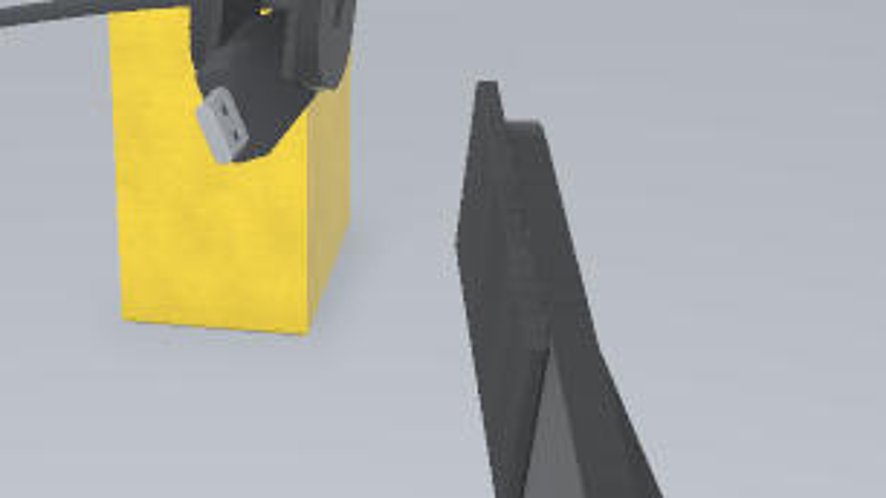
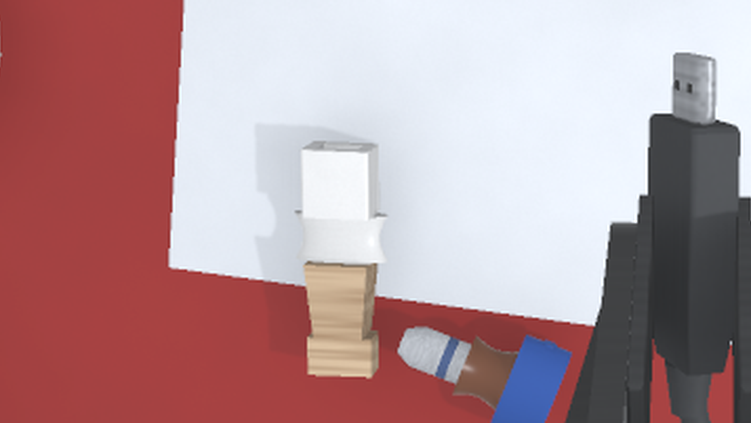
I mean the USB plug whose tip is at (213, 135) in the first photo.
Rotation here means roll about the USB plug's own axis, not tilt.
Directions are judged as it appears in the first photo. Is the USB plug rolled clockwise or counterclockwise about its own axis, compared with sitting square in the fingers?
counterclockwise
